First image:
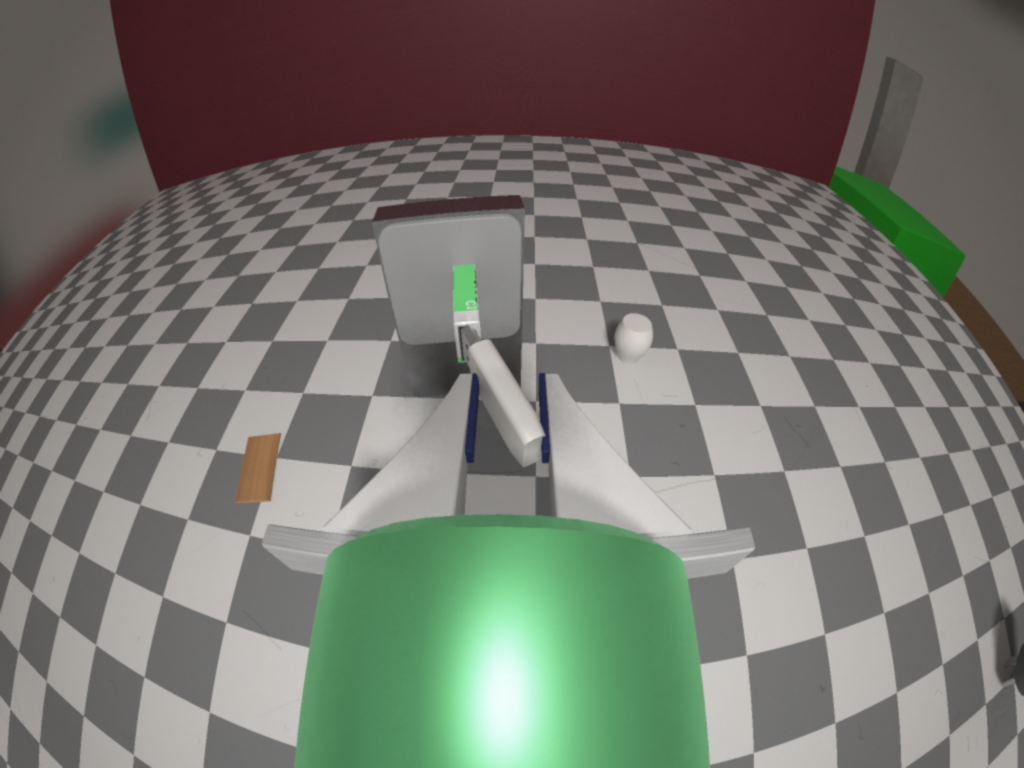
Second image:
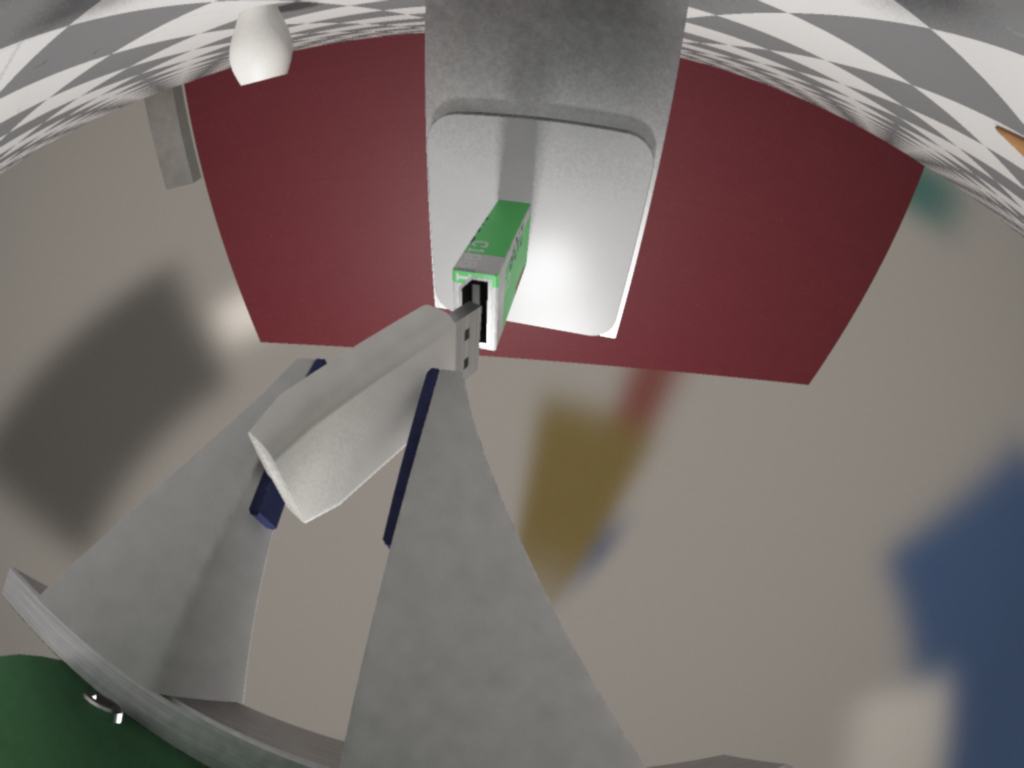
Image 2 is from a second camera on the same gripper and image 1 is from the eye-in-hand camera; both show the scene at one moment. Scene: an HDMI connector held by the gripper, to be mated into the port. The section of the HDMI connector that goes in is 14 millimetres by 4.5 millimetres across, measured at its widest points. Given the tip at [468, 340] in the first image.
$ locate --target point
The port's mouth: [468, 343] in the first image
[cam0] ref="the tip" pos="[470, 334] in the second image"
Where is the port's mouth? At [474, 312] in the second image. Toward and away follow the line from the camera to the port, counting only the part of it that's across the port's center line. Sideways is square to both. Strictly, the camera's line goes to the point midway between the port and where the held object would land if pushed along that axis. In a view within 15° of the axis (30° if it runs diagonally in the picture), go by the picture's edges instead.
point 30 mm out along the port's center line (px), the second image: [416, 442]
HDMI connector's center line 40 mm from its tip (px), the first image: [528, 443]
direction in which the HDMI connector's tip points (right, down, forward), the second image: [0.52, -0.51, 0.69]
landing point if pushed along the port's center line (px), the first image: [468, 335]
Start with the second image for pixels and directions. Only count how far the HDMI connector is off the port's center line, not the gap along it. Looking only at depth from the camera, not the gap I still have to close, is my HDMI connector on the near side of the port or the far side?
It's on the far side.
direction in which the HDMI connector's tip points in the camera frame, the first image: [-0.46, -0.74, 0.49]
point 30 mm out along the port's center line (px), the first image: [473, 416]
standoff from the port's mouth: 2.4 mm
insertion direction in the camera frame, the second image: [0.20, -0.70, 0.68]
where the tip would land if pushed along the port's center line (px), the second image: [474, 326]
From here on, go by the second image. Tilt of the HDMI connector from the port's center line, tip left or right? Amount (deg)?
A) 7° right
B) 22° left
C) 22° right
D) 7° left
C
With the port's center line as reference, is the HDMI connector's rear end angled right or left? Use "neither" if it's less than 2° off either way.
left
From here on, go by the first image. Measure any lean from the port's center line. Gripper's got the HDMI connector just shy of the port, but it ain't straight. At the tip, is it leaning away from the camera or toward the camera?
Toward
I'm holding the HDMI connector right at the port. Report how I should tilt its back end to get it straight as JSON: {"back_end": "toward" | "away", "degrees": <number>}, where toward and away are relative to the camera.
{"back_end": "toward", "degrees": 7}
